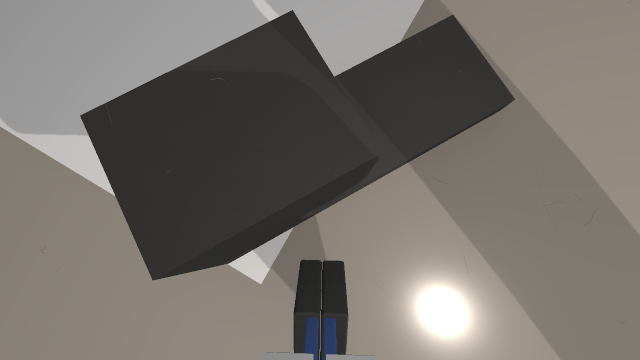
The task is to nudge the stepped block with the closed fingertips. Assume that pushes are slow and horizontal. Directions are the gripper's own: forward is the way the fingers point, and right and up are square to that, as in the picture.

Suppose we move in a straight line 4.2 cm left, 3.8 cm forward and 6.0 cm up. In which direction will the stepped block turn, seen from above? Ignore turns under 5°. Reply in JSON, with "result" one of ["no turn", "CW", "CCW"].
{"result": "CW"}
